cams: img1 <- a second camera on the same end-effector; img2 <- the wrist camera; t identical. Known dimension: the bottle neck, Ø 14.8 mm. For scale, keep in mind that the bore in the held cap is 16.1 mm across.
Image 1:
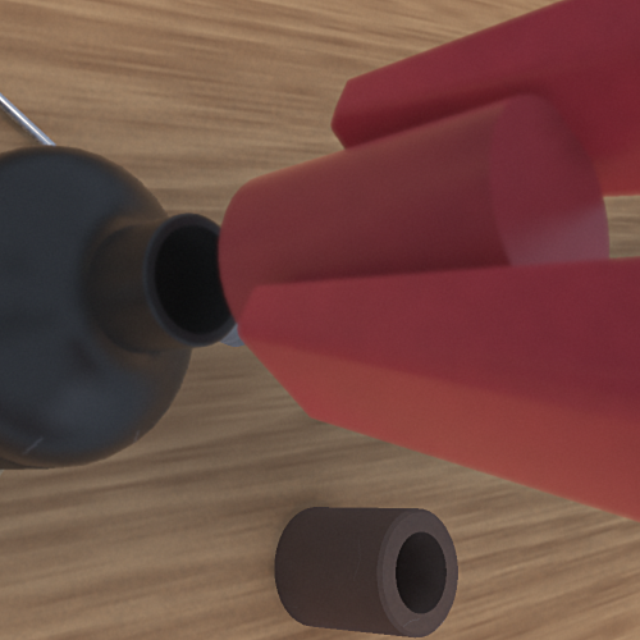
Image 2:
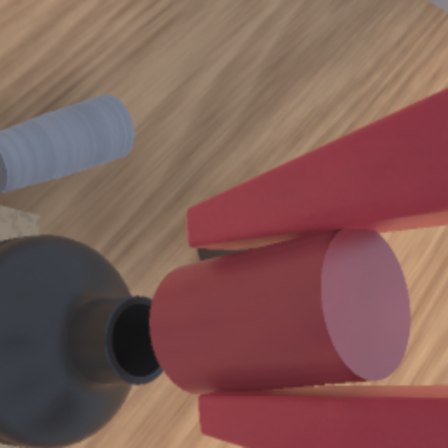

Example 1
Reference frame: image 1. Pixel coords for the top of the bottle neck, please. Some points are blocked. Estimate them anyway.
(197, 279)
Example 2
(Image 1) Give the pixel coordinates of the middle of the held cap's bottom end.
(285, 271)
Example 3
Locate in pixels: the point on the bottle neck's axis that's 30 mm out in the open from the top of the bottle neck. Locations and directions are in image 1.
(409, 240)
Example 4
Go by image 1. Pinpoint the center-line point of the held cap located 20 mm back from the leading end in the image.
(444, 233)
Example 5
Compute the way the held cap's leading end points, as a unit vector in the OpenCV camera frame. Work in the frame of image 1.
[-0.74, 0.19, 0.64]
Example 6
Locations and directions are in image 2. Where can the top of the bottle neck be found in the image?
(140, 340)
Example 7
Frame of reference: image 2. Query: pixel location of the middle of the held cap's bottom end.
(197, 329)
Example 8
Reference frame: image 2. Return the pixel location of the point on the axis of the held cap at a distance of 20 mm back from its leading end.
(298, 313)
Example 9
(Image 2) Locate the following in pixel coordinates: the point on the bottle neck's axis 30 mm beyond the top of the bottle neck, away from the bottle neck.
(281, 338)
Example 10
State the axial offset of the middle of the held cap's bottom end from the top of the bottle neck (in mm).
10.7
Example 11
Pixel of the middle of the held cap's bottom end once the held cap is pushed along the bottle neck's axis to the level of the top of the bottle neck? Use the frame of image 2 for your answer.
(152, 330)
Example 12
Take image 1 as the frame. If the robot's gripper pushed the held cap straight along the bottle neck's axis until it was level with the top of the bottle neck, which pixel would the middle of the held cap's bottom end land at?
(217, 283)
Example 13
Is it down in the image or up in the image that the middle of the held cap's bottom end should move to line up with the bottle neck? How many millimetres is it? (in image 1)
0.8 mm up
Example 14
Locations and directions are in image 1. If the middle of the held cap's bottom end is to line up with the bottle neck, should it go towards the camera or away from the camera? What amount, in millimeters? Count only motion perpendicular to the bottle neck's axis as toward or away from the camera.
2.8 mm towards
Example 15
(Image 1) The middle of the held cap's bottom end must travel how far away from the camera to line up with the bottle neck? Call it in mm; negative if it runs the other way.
-2.8
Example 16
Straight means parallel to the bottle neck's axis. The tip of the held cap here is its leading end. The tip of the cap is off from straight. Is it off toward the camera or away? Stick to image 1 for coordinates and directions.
toward
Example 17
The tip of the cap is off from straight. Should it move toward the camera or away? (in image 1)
away
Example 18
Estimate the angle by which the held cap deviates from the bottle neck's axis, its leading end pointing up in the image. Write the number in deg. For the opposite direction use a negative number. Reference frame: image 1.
-3
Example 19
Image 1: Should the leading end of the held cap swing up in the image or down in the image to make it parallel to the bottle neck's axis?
up
